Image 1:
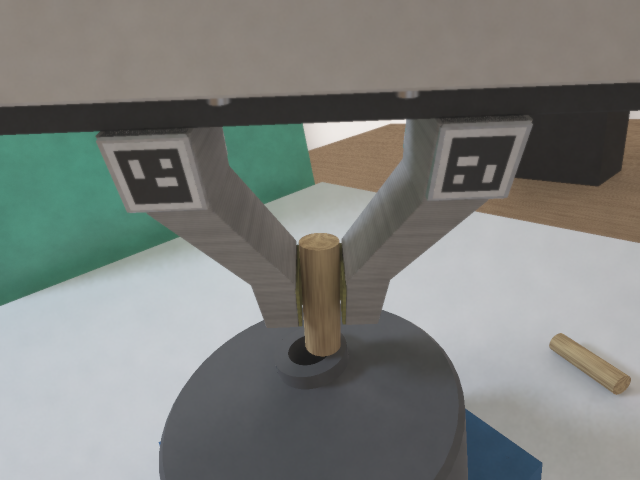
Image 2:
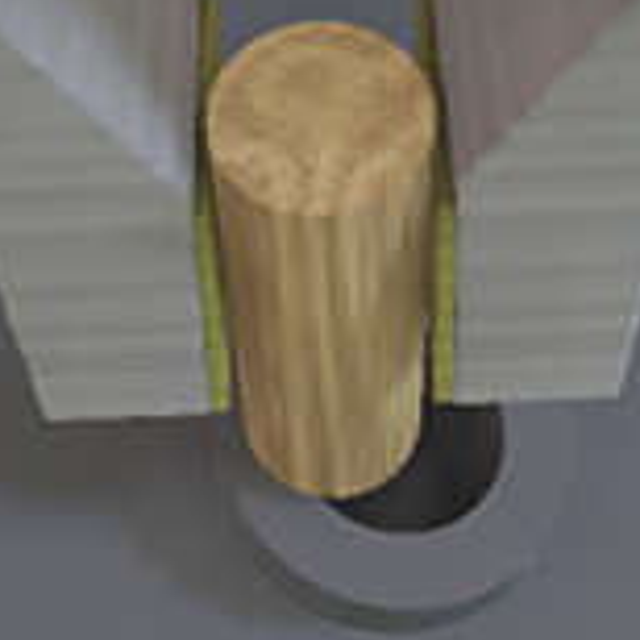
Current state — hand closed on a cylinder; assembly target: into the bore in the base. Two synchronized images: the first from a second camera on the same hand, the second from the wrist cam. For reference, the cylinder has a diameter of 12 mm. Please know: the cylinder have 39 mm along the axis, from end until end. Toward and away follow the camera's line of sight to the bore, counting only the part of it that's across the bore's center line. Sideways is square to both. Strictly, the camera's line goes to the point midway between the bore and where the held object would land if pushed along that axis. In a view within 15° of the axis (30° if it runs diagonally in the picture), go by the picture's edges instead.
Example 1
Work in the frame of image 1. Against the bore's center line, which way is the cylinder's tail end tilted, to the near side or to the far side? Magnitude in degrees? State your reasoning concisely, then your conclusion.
If it were straight, the cylinder would be seen about 51° from end-on
It's seen about 49° from end-on
Its tail end leans 51 - 49 = 2° to the near side, so its lower end points to the far side
Answer: near side, 2°
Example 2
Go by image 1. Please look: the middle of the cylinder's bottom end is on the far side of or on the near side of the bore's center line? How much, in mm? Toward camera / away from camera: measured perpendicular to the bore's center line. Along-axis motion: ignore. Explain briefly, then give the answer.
Image 1: lower end at [323, 343], bore at [309, 348]
Image 2: lower end at [332, 412], bore at [398, 426]
Let g be the gap along the axis, d the offset away from image 1's camera, and s the offset to the right in image 1
s ≈ 4.8 mm
In image 1 it looks 0.4 mm out along the axis: 0.77 g + 0.64 d - 0.01 s = 0.4
In image 2 it looks -1.1 mm out along the axis: 0.41 g - 0.75 d - 0.52 s = -1.1
Solving: g = 1.5 mm, d = -1.1 mm
Answer: near side, 1.1 mm
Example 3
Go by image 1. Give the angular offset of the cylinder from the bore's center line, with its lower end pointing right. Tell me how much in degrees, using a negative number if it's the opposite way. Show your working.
Lower end at [323, 343]
30 mm back along its center line: [320, 266]
If it were straight, that would be at [304, 267]
The difference has a component of 14.7 px right
At about 3.26 px/mm, that's 14.7 / 3.26 = 4.5 mm
Its tail end leans asin(4.5 / 30) = 9° that way, so its lower end points left
Answer: -9
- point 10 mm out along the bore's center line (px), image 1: [303, 325]
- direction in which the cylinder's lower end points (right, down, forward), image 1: [0.03, 0.90, 0.43]
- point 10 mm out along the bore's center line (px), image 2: [423, 368]
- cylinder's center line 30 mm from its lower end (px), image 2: [323, 197]
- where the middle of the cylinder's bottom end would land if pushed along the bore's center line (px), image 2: [329, 421]
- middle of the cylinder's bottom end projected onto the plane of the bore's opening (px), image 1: [323, 347]
